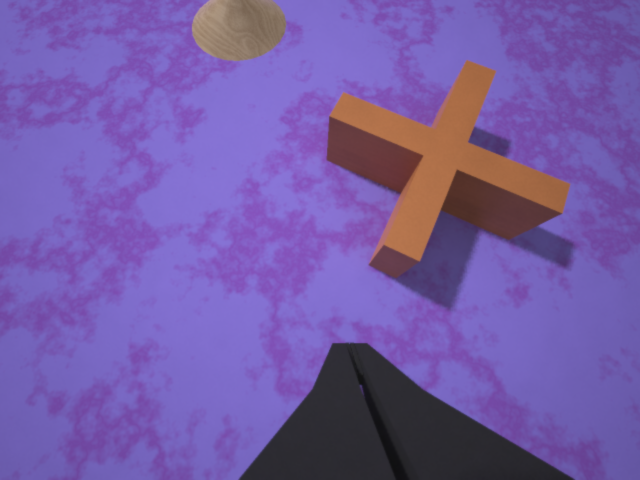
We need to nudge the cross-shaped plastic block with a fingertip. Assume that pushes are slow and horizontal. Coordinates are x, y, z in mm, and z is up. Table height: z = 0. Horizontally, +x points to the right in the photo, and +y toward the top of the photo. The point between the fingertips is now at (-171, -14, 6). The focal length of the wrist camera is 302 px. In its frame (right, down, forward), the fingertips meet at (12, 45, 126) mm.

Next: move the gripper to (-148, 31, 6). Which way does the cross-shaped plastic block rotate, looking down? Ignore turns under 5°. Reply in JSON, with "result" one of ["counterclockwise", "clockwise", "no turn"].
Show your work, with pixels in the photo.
The push goes from (349, 346) to (395, 243).
In the photo, it goes mostly up.
The center of mass is at (430, 170). Projected to the push's height, it's at (422, 181).
The push's line passes through the center of mass.
Pushing up, through the center of mass, slides it with almost no turn.
Answer: {"result": "no turn"}

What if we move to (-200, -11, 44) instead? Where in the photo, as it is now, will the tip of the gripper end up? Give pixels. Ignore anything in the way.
(266, 340)

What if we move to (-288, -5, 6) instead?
(71, 324)

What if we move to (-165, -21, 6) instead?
(365, 364)

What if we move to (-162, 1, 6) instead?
(368, 309)

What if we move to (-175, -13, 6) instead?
(340, 343)

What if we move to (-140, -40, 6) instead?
(429, 417)
